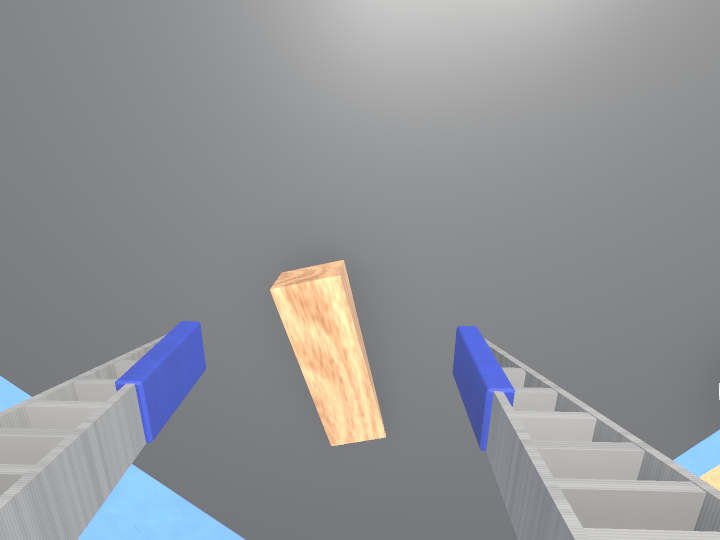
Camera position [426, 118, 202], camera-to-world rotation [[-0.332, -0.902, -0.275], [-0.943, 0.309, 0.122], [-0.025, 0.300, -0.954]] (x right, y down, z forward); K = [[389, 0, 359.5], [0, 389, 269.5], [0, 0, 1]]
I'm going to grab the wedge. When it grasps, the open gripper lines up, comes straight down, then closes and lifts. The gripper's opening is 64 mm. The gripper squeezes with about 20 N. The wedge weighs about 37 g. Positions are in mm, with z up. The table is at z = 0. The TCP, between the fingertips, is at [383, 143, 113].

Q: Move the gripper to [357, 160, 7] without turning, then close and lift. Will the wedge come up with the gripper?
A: Yes.

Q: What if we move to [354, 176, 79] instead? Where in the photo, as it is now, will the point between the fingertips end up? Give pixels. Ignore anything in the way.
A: [283, 393]

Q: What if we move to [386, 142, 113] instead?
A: [328, 335]
